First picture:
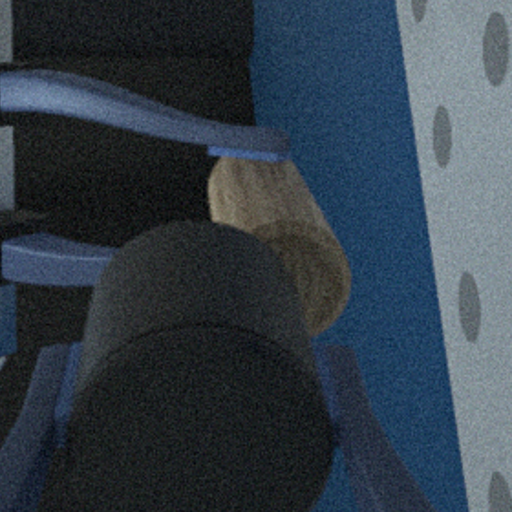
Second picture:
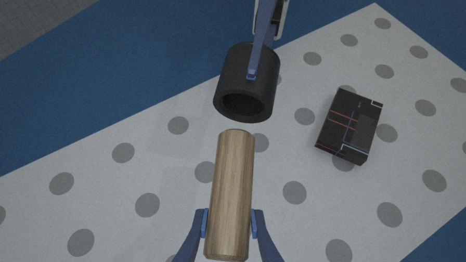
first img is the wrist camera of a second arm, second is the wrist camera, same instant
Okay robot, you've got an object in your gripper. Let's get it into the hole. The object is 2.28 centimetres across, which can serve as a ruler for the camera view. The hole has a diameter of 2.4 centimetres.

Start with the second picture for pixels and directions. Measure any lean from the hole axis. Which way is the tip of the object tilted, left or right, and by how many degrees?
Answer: Left, 7 degrees

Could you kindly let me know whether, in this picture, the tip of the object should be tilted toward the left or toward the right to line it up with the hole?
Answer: The tip should be tilted toward the right.

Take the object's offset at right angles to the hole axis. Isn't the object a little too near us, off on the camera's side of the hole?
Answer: No

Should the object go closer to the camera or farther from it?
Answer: Closer

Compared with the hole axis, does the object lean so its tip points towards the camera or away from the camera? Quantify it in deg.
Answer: away, 1°
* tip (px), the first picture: (288, 285)
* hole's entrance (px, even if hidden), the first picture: (195, 318)
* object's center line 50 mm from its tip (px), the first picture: (261, 208)
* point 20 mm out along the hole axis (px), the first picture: (193, 264)
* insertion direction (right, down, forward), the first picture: [0.02, 0.25, -0.97]
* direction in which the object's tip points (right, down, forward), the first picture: [0.03, 0.14, -0.99]
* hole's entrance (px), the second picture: (242, 107)
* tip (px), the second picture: (236, 135)
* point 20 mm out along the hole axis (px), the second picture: (235, 138)
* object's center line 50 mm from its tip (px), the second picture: (229, 219)
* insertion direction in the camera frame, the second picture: [0.21, -0.87, 0.45]
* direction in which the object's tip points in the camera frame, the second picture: [0.09, -0.88, 0.46]
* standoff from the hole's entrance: 10.4 mm
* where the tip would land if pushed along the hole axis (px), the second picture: (240, 121)
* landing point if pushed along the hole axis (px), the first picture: (295, 315)
